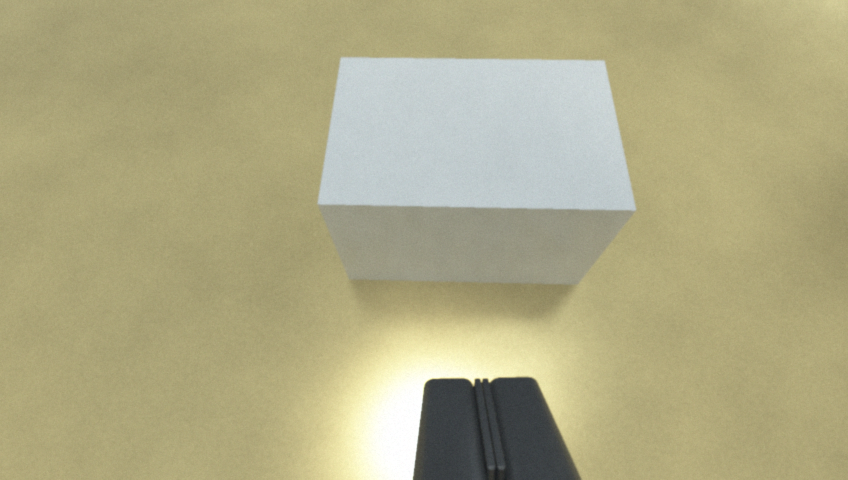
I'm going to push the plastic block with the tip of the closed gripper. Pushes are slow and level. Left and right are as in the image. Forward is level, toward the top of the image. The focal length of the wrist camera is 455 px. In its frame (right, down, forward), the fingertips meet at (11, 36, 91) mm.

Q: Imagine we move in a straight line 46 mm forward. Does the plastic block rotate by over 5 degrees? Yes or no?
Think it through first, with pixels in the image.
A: The push goes from (479, 419) to (468, 217).
In the image, it goes mostly up.
The center of mass is at (466, 178). Projected to the push's height, it's at (464, 193).
The push's line passes through the center of mass.
Pushing up, through the center of mass, slides it with almost no turn.
Answer: No
